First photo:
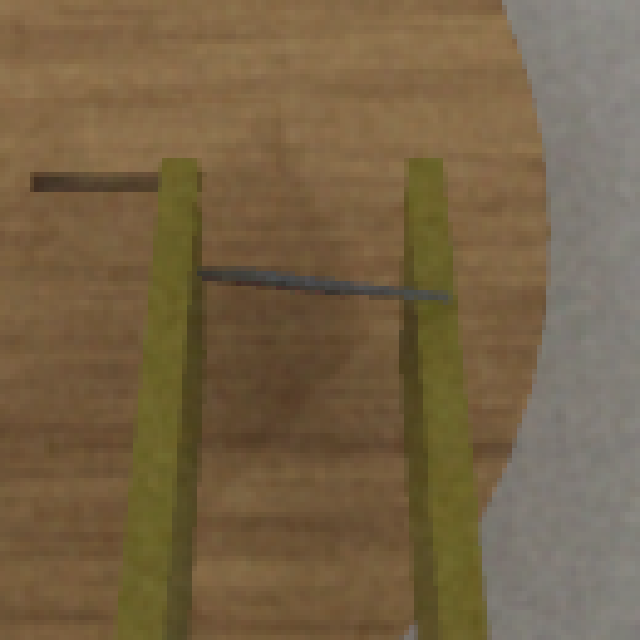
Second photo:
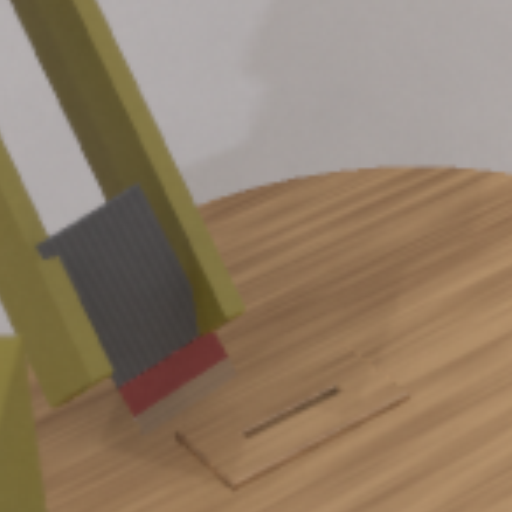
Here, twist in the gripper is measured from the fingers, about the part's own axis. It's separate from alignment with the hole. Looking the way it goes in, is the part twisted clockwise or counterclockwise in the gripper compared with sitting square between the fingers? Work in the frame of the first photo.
It's twisted clockwise in the gripper.
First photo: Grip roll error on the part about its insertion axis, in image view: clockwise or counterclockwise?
clockwise
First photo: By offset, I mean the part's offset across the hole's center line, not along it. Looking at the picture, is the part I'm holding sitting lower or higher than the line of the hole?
lower
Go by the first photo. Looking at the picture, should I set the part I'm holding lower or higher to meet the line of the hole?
higher
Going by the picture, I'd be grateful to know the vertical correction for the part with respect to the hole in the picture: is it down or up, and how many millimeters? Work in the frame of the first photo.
Up, 9.0 mm
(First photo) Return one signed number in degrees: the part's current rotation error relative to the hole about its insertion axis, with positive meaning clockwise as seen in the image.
7
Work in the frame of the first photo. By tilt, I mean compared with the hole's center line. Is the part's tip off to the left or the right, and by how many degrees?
The left, 15°
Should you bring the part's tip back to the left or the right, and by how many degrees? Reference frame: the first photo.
The right, 15°
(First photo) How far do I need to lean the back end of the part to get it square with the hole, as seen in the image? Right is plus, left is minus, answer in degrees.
-15°
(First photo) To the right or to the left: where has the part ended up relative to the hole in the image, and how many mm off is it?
To the right, 11.4 mm
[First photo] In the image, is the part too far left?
No
